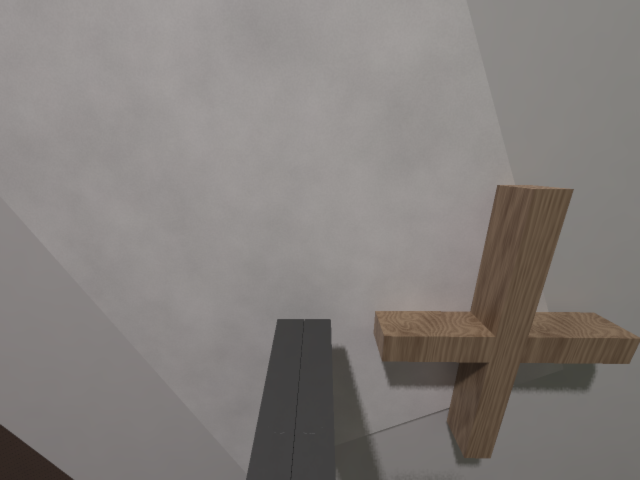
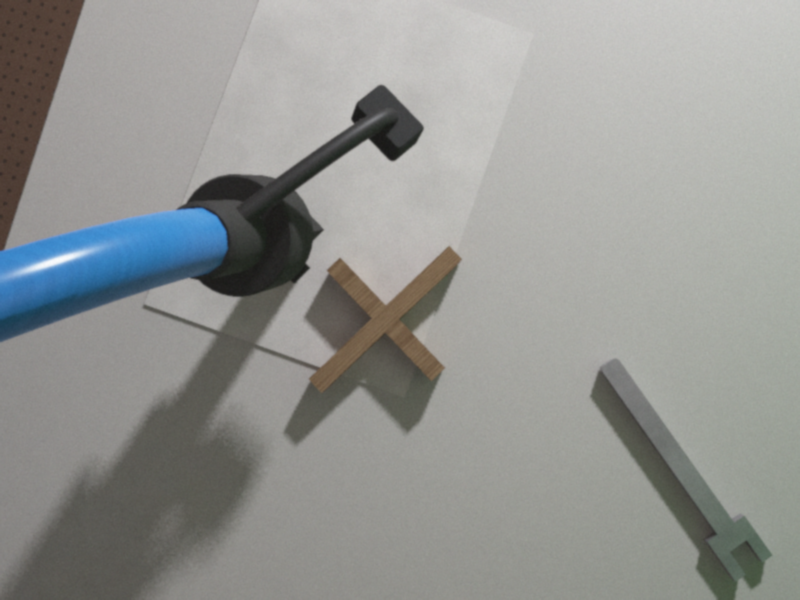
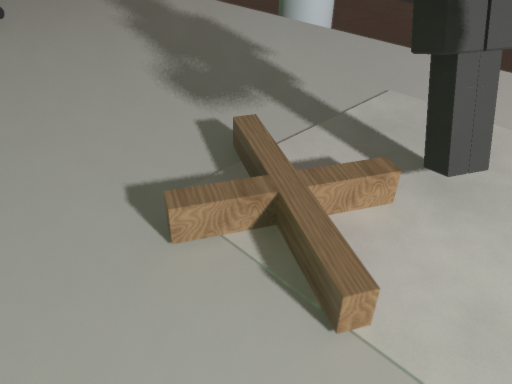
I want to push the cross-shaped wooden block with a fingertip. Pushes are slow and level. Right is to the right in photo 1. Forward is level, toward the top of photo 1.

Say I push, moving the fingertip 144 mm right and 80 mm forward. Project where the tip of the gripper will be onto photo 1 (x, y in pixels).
[627, 181]

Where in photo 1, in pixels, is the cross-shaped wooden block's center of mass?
[493, 335]

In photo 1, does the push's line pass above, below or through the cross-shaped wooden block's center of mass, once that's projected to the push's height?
Above it

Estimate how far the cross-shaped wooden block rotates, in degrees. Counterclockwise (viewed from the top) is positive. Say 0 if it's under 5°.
-40

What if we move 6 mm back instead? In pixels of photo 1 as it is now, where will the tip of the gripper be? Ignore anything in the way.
[305, 339]
